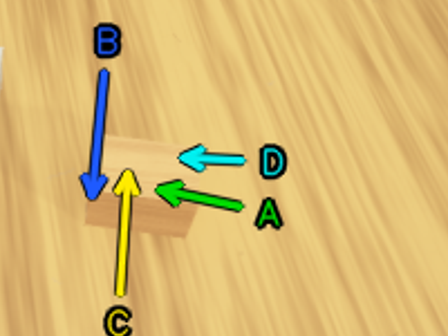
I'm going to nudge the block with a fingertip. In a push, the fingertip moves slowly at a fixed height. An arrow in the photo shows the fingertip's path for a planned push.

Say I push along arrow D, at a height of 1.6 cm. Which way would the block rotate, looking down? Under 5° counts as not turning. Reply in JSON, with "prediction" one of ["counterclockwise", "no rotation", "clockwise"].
{"prediction": "counterclockwise"}
